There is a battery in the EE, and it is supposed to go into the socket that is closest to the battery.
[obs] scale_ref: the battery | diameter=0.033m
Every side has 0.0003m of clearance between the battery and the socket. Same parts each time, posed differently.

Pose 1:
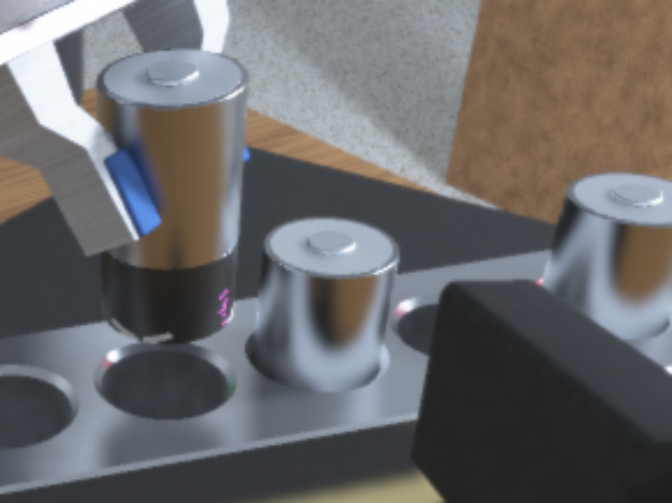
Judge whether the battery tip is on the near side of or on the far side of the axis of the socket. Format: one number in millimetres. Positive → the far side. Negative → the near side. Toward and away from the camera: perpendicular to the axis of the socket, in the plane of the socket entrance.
0.0

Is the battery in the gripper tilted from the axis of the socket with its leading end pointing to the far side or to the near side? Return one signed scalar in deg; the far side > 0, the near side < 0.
3.5

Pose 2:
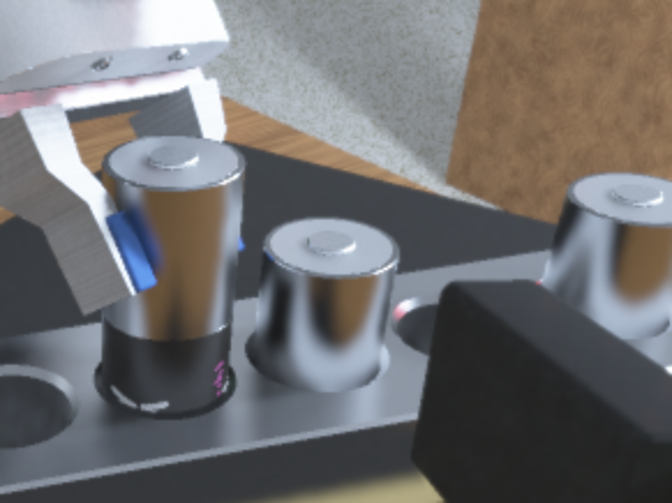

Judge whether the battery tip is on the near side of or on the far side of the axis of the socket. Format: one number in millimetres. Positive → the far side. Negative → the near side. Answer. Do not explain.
0.0

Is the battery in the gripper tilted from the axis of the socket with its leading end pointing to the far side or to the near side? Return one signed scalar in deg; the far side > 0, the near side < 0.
-0.4

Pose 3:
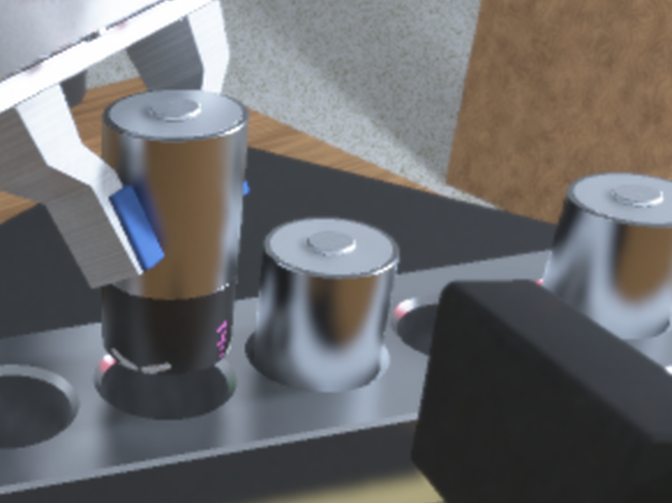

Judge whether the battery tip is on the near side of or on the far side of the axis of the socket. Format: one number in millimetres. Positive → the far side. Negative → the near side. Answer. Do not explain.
0.0

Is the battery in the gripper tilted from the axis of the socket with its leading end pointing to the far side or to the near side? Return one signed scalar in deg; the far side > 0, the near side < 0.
-0.4

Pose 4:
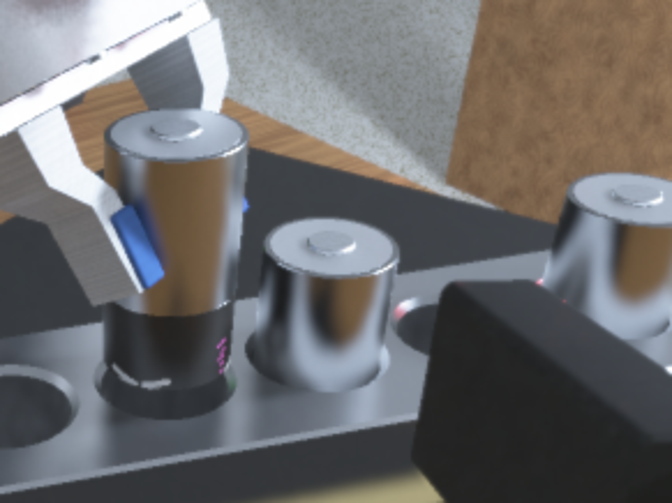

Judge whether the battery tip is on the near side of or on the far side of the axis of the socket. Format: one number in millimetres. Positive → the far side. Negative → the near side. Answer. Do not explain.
0.2

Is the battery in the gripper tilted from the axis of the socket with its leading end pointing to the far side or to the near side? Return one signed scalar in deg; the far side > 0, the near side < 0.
-0.4

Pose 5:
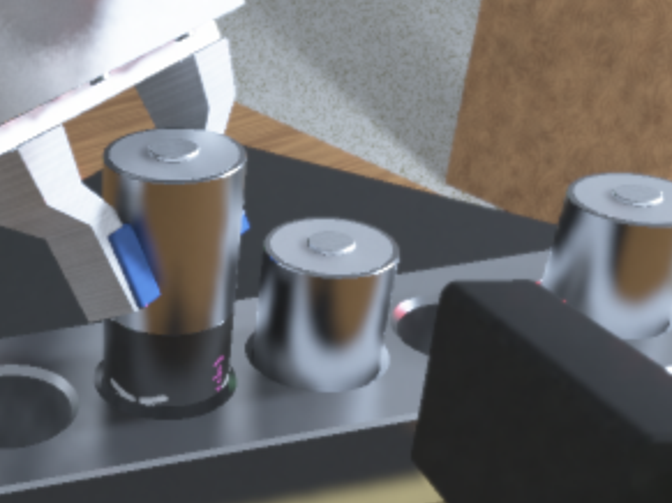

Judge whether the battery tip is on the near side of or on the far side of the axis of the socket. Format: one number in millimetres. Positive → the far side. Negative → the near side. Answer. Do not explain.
-0.2

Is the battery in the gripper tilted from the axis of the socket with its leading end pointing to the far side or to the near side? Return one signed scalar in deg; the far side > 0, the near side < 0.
0.0

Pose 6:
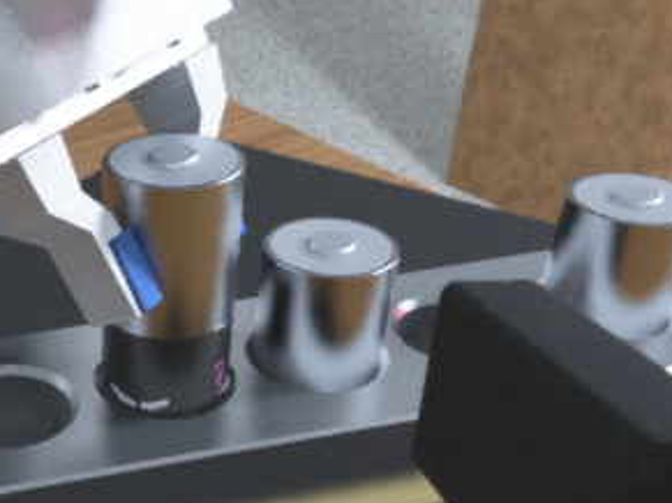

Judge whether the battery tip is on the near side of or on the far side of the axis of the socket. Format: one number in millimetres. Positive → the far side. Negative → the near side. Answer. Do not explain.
0.0

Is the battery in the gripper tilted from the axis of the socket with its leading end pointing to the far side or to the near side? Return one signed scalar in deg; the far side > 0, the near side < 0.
0.0

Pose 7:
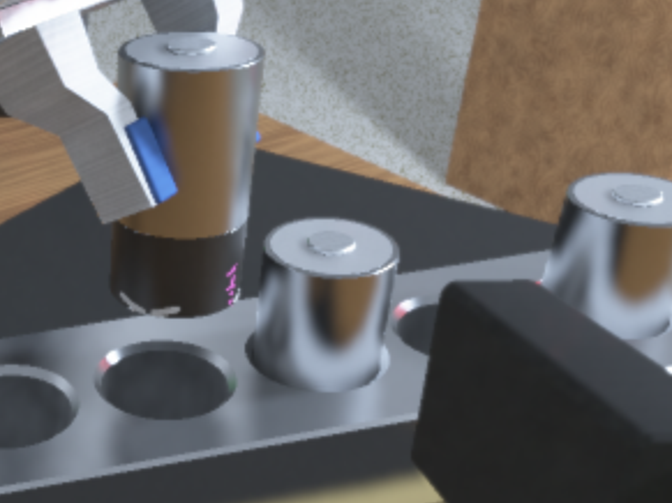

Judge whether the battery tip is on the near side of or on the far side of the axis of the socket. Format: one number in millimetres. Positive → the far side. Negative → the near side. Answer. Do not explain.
7.0

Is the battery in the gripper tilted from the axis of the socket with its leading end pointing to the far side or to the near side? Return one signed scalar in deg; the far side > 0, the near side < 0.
-2.4

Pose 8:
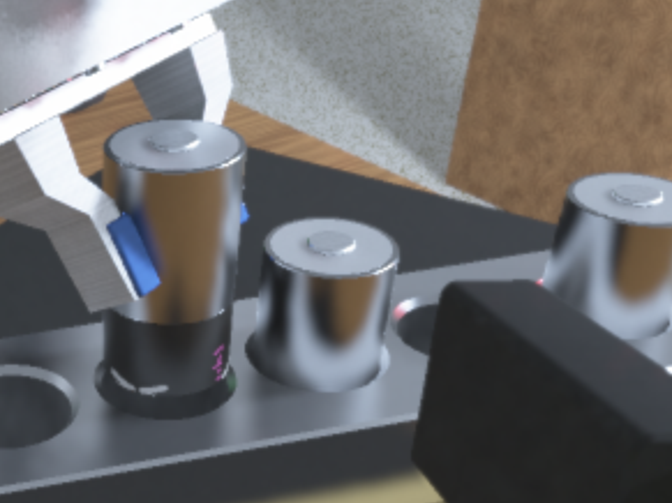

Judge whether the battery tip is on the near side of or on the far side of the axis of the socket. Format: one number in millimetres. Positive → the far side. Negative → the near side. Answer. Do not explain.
2.9

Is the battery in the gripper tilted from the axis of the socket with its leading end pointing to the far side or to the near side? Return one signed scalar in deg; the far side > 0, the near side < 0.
0.0
